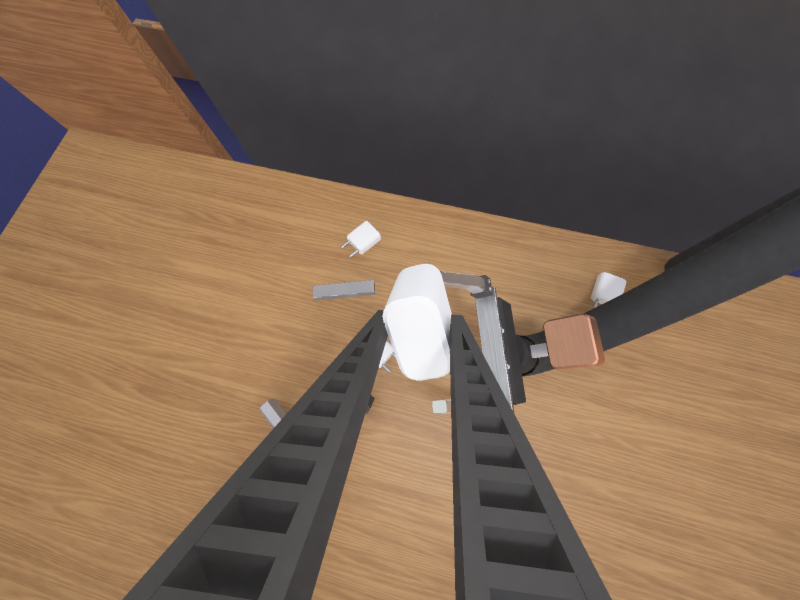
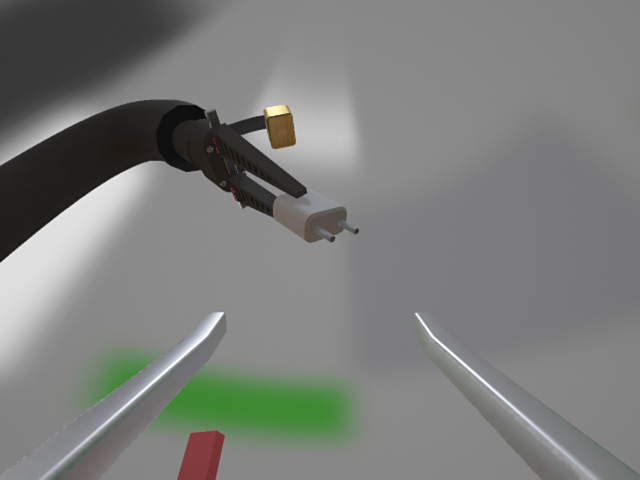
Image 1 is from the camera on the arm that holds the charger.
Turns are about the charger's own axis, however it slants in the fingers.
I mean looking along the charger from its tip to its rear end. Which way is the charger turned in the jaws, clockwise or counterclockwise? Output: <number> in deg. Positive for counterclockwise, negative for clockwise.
-17
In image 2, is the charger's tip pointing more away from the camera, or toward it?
toward
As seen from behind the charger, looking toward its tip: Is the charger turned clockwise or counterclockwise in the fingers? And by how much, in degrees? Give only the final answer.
counterclockwise, 17°
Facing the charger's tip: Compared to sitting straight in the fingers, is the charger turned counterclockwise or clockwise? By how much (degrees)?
clockwise, 17°
